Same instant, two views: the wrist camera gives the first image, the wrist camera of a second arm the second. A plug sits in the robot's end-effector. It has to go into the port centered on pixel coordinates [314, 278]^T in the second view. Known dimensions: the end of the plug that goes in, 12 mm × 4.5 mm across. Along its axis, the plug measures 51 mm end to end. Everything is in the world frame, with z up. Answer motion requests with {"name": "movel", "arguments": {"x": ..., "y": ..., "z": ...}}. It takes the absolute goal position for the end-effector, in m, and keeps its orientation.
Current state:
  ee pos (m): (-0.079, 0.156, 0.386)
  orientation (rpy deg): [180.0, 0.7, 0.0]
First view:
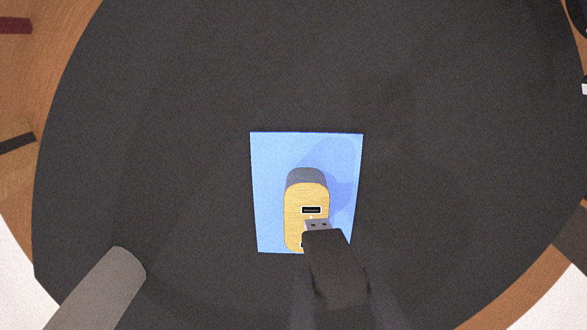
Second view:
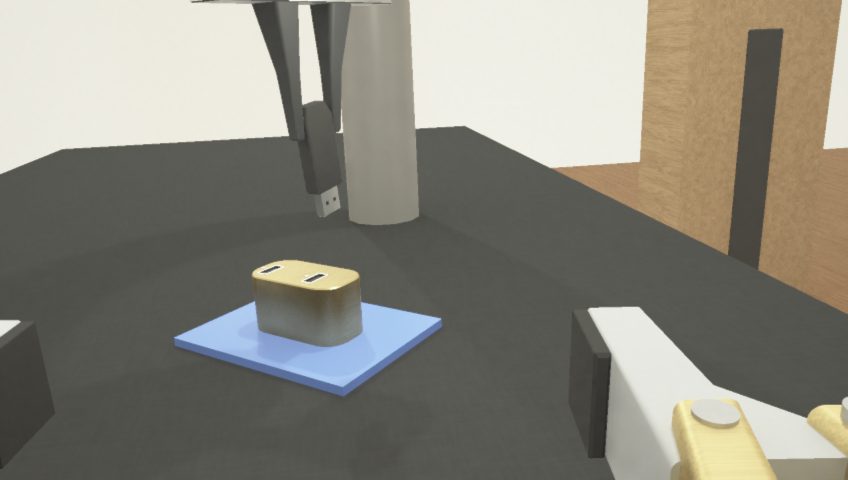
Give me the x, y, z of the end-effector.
(-0.079, 0.156, 0.386)

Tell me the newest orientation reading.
[180.0, 0.7, 0.0]

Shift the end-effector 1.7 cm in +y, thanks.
{"name": "movel", "arguments": {"x": -0.079, "y": 0.173, "z": 0.386}}
